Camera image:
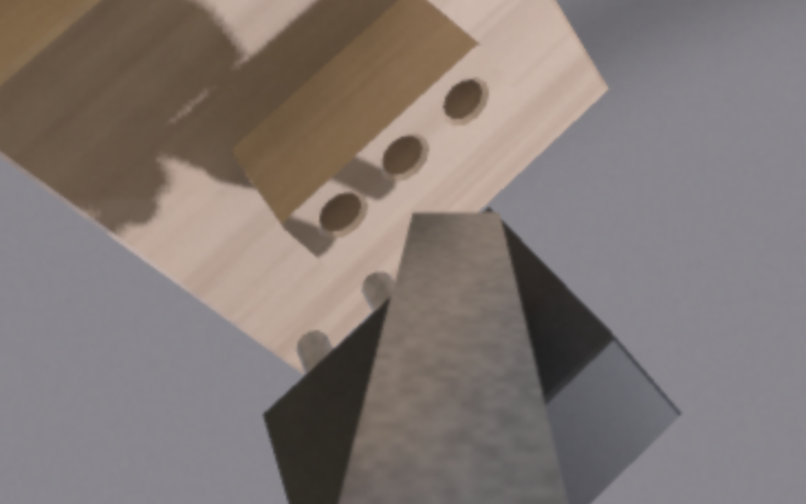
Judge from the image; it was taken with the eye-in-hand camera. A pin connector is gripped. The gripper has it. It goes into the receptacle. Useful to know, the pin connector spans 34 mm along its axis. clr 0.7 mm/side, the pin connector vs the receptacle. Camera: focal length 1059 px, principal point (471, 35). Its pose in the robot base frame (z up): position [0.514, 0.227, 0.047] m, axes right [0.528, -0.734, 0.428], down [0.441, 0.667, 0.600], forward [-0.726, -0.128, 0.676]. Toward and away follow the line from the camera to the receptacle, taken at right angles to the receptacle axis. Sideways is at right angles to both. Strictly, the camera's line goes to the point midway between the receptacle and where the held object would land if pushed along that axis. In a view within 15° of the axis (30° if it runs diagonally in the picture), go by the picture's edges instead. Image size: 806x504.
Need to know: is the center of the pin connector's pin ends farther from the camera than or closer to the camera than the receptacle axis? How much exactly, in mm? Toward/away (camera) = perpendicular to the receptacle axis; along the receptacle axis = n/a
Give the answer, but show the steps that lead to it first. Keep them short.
Tip at (377, 286), receptacle at (404, 157)
Gap along the axis ≈ 5.9 mm
Pushed straight in, it lands at (349, 250)
Its miss has a component of 34.7 px farther from the camera
Scale that way ≈ 7.12 px/mm
Offset = 34.7 / 7.12 = 4.9 mm
Final answer: Farther, 4.9 mm
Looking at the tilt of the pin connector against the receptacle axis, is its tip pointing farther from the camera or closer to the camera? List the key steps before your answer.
If it were straight, the pin connector would be seen about 50° from end-on
It's seen about 30° from end-on
Its tail end leans 50 - 30 = 20° closer to the camera, so its tip points farther from the camera
Final answer: Farther
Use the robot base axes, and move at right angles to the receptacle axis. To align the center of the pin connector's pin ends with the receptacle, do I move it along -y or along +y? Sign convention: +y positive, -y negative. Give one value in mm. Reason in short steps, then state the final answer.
Move right ≈ 9.7 mm, along [0.00, -1.00, 0.06]
Move farther from the camera ≈ -4.9 mm, along [0.00, 0.06, 1.00]
y: 9.7 × -1.0 + -4.9 × 0.06 = -10.0 mm
Final answer: -10.0
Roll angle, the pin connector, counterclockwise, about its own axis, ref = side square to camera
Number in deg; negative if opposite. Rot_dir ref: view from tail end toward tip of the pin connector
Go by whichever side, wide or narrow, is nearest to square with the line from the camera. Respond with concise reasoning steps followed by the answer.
Across its tip, its midline runs from (301, 356) to (452, 218)
Square to the camera, that would run from (289, 342) to (462, 232)
So it's rolled about 12° counterclockwise
Final answer: 12
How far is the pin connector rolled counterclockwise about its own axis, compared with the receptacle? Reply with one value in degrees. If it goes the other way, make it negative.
0
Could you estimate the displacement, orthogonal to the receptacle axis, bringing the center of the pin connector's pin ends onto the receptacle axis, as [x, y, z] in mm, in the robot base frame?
[0.0, -10.0, -4.3]
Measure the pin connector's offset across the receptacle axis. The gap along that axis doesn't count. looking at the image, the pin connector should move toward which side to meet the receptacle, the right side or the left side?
the right side
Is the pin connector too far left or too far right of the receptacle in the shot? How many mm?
Left, 9.7 mm
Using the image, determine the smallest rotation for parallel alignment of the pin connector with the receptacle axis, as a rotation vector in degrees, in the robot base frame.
[0, -20, -1]
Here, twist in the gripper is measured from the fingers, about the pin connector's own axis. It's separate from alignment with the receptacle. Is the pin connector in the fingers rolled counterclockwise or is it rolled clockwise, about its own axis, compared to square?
Counterclockwise
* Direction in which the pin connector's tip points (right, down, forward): [-0.34, -0.21, 0.92]
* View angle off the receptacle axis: 45°
